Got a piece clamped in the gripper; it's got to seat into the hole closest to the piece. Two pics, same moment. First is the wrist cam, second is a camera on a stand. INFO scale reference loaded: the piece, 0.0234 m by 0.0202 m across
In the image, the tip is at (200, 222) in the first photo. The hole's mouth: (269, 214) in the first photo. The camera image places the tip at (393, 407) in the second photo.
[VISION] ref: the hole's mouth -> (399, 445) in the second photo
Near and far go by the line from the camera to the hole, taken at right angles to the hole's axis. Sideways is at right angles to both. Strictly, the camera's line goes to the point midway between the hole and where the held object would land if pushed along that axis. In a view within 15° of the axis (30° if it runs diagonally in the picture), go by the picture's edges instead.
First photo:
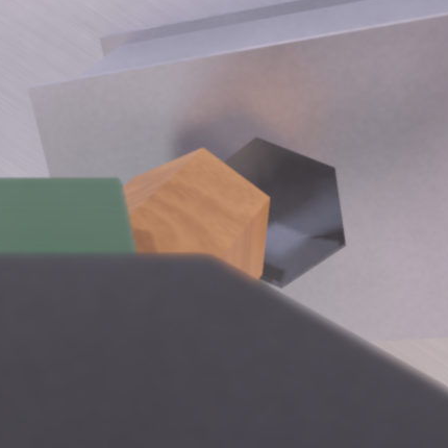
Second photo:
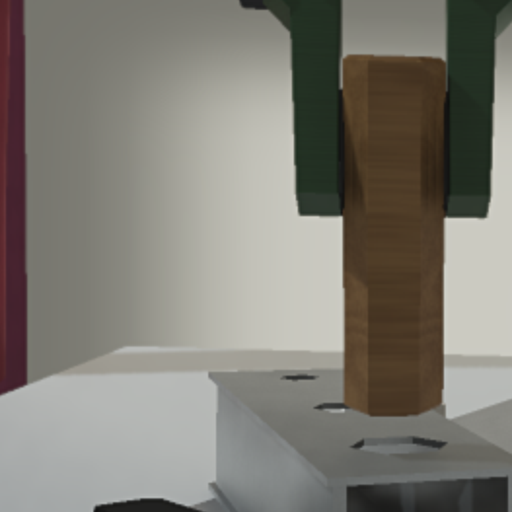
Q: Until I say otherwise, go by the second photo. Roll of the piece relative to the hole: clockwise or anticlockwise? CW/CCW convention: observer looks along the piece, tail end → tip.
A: Clockwise

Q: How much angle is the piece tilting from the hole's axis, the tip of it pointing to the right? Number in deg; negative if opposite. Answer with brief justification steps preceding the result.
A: Tip at (393, 407)
50 mm back along its center line: (394, 197)
If it were straight, that would be at (396, 196)
The difference has a component of 2.6 px to the left
At about 4.35 px/mm, that's 2.6 / 4.35 = 0.6 mm
Its tail end leans asin(0.6 / 50) = 1° that way, so its tip points to the right
Answer: 1

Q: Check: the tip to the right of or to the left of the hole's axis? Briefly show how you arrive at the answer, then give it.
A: Tip at (393, 407), hole at (399, 445)
Gap along the axis ≈ 10.6 mm
Pushed straight in, it lands at (393, 451)
Its miss has a component of 6.5 px to the left
Scale that way ≈ 4.21 px/mm
Offset = 6.5 / 4.21 = 1.5 mm
Answer: Left

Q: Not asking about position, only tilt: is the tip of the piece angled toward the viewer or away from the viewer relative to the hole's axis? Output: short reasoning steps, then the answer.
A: If it were straight, the piece would be seen about 81° from end-on
It's seen about 77° from end-on
Its tail end leans 81 - 77 = 4° toward the viewer, so its tip points away from the viewer
Answer: Away

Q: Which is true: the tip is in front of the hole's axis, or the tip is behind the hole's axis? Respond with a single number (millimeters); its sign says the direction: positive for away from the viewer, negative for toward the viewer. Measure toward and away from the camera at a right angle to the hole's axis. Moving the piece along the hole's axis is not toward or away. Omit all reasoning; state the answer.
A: -8.3
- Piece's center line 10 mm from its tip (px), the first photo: (178, 246)
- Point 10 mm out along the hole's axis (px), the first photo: (256, 239)
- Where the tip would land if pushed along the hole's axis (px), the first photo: (216, 198)

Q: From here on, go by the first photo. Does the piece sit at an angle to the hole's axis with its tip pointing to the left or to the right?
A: Right

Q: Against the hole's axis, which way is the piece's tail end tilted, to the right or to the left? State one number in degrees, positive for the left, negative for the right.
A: 4
